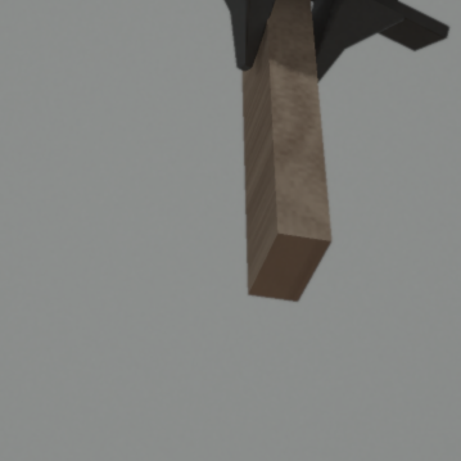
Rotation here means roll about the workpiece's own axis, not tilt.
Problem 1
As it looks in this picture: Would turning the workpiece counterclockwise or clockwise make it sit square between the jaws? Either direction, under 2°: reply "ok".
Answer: clockwise
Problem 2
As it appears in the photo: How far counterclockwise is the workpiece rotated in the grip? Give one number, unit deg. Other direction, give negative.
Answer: 16.2
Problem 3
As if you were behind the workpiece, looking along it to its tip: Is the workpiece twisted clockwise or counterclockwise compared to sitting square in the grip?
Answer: clockwise
